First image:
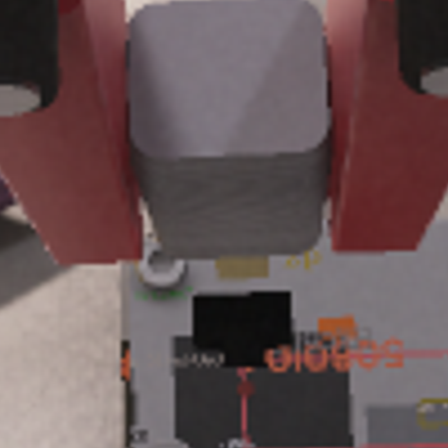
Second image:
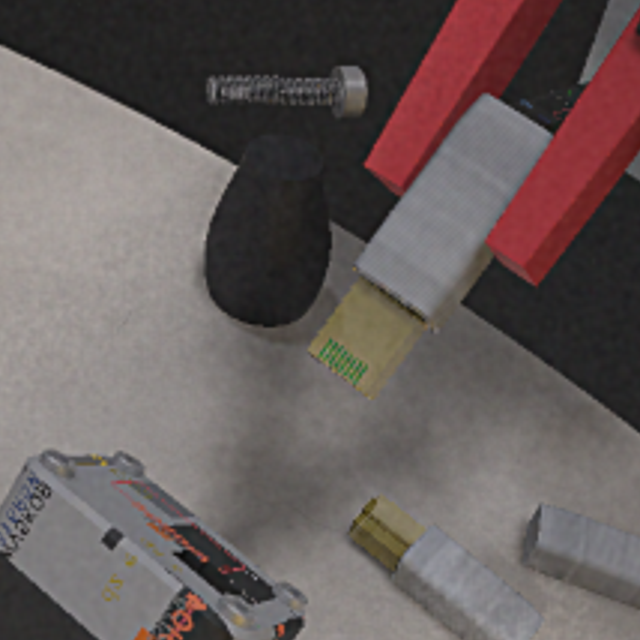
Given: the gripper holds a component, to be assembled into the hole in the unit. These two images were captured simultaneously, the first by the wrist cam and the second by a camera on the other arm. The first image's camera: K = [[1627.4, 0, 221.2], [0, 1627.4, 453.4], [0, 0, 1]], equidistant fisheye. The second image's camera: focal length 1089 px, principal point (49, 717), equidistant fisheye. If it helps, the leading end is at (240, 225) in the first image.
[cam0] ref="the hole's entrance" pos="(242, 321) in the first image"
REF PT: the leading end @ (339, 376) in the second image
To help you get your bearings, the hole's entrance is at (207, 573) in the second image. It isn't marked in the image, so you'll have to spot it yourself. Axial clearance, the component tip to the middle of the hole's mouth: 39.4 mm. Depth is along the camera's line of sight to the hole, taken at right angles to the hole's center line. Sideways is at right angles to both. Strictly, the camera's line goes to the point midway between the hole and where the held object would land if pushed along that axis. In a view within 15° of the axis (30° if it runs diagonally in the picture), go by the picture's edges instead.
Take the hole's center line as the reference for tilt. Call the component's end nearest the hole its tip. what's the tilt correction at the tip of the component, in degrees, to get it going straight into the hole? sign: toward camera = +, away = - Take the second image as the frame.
-5°

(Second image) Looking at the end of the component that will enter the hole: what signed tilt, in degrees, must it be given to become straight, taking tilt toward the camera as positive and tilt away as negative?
-5°

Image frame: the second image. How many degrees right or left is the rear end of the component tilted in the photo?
2° right.

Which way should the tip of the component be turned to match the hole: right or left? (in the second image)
Right

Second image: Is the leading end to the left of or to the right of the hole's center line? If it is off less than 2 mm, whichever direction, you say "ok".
ok

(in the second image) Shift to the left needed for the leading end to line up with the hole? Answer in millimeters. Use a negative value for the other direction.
0
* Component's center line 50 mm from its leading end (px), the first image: (227, 78)
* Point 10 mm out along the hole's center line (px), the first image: (241, 300)
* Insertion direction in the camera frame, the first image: [0.02, 0.17, 0.99]
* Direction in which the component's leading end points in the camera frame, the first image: [0.03, 0.07, 1.00]
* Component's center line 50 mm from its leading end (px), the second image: (519, 129)
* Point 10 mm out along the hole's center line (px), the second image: (239, 525)
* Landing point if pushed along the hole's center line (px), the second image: (206, 572)
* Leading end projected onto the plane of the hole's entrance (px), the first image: (244, 322)
